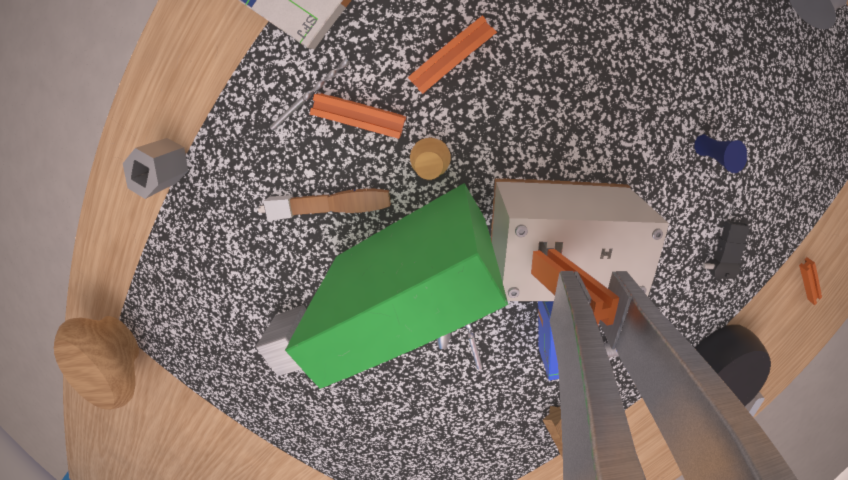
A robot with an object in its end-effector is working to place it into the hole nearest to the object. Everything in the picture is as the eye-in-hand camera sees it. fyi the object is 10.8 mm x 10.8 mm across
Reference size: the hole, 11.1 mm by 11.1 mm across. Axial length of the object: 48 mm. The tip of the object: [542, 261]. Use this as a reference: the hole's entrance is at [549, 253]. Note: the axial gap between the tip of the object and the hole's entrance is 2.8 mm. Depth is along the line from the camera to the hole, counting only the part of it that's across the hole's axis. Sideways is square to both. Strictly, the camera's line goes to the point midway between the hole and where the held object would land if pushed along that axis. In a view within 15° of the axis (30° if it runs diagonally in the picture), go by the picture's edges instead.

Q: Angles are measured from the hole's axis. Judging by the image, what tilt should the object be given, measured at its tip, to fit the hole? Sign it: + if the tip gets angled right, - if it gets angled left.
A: 17°
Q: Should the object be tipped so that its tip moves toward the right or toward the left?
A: Its tip should move toward the right.
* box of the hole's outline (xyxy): [536, 242, 563, 263]
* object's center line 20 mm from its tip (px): [565, 280]
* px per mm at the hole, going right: 2.2
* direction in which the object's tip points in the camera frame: [-0.22, -0.34, 0.91]
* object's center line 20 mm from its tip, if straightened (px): [552, 286]
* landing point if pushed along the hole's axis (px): [541, 258]
